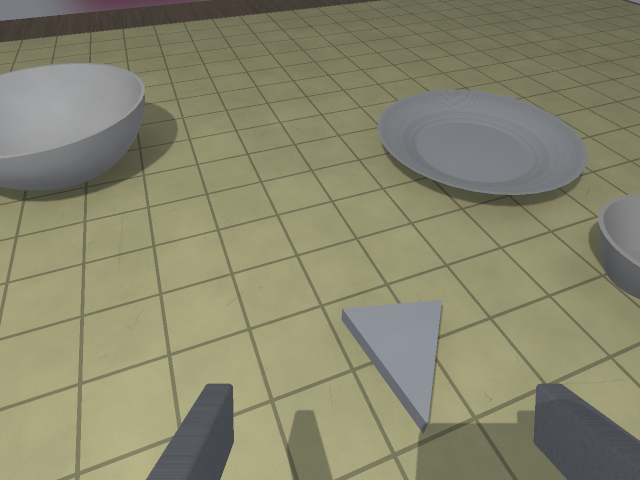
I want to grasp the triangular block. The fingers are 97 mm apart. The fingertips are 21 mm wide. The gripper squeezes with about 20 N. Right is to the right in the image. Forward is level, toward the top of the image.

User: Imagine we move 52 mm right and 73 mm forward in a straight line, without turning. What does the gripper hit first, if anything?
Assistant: Nothing
